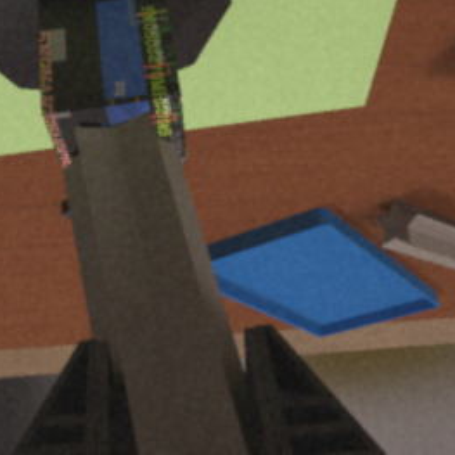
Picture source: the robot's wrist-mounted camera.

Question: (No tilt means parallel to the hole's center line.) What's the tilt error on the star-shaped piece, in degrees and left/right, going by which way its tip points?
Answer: 7° left
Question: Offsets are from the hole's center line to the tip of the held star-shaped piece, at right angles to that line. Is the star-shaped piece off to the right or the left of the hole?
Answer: It's off to the left.
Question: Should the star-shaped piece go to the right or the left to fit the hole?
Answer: It should go to the right.
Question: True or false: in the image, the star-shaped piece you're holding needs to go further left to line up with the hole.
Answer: False
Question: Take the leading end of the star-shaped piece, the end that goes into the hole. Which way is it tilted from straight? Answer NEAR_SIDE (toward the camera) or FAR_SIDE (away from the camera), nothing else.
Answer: FAR_SIDE
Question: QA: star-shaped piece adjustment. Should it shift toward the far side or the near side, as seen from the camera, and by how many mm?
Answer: Far side, 16.5 mm
